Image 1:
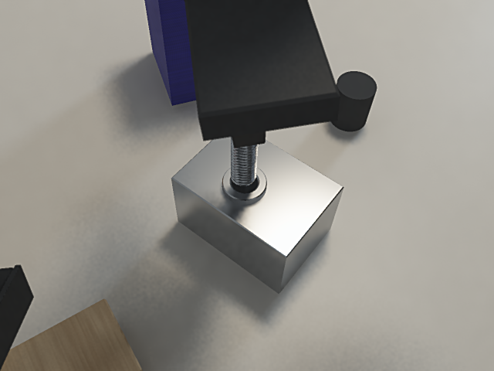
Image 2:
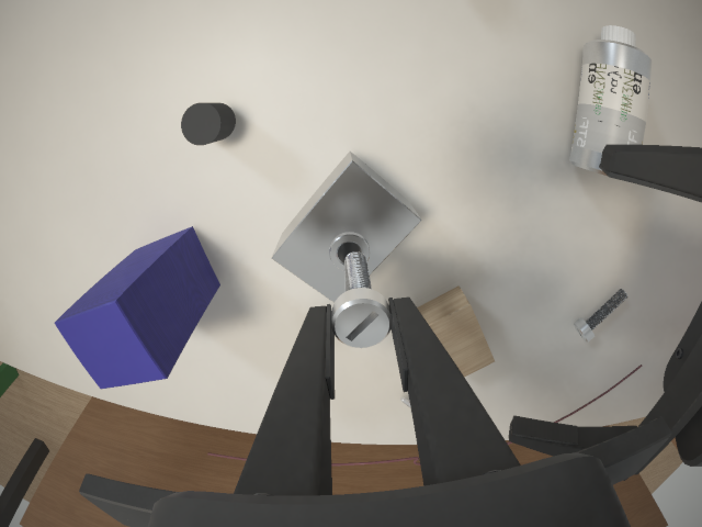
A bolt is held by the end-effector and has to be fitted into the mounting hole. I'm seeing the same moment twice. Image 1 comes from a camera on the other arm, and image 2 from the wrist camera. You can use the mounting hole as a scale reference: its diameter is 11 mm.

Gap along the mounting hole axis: 7 mm
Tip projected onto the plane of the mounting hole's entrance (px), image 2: (355, 255)
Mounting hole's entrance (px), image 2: (349, 253)
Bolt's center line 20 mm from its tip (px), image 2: (357, 283)
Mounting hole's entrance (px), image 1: (244, 181)
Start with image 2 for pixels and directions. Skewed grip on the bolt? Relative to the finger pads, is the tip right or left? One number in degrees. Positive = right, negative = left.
0
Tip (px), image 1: (243, 176)
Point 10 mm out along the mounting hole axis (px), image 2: (350, 263)
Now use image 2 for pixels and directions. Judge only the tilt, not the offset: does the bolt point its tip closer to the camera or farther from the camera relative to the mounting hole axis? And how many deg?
0°
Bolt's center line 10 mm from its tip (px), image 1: (243, 160)
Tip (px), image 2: (355, 261)
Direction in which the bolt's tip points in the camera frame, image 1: [-0.03, 0.57, 0.82]
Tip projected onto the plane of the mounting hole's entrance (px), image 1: (242, 186)
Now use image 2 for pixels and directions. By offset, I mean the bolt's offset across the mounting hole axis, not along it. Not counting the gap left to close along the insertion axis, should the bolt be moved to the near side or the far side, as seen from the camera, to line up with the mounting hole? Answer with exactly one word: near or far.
near
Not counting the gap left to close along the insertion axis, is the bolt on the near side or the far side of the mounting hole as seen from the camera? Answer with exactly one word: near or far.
far
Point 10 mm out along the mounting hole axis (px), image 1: (245, 166)
